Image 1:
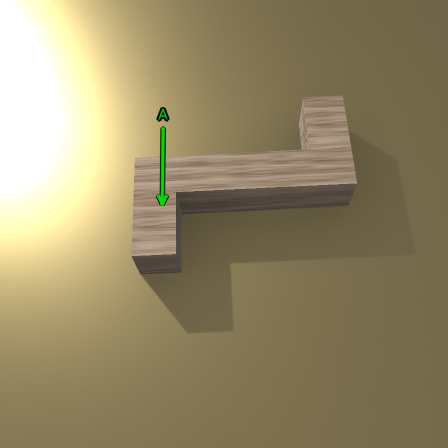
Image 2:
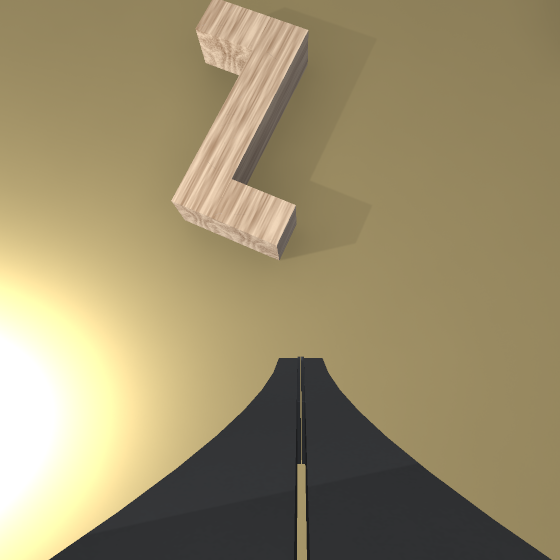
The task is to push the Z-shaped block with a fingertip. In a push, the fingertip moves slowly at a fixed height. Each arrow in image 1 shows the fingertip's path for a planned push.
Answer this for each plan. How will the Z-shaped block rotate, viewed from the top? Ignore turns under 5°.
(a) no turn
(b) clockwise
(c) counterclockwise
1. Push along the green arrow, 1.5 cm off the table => c
